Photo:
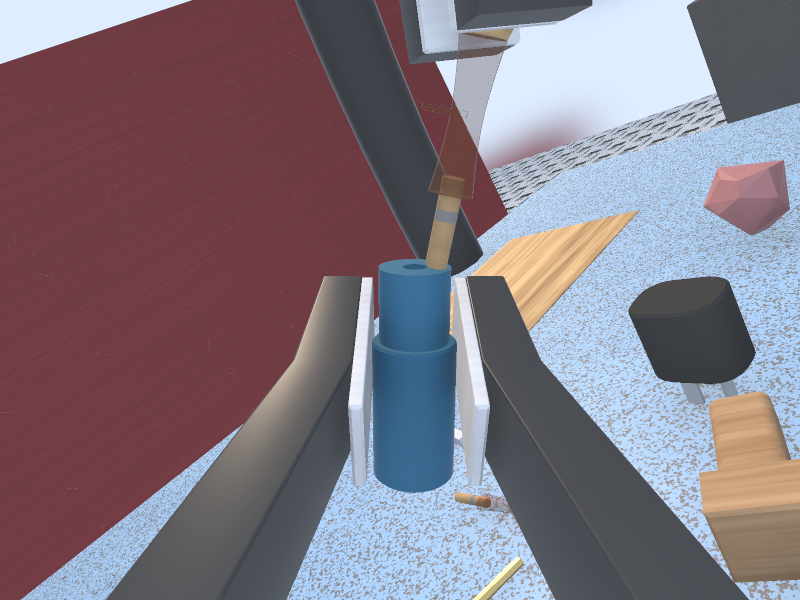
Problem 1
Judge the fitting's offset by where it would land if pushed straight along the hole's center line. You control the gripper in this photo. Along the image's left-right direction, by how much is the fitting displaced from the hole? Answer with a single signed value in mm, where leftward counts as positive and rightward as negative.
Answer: -4.0 mm
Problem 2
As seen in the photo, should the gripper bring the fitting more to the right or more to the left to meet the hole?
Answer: It should bring it more to the left.
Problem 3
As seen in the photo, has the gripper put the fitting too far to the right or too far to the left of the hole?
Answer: It has put it too far to the right.
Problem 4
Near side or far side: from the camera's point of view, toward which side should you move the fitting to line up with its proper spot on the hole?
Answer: Far side
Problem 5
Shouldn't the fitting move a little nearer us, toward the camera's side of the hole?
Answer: No
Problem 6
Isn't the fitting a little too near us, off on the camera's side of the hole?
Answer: Yes
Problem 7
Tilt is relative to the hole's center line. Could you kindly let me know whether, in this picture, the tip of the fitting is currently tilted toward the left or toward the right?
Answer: The tip is tilted toward the left.
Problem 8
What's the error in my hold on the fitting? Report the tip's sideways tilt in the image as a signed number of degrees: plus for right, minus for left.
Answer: -10°
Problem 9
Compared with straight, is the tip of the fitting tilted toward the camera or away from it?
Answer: The tip is tilted 4° away from the camera.
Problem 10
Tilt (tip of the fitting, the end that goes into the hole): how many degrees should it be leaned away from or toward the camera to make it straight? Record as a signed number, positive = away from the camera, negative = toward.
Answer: -4°
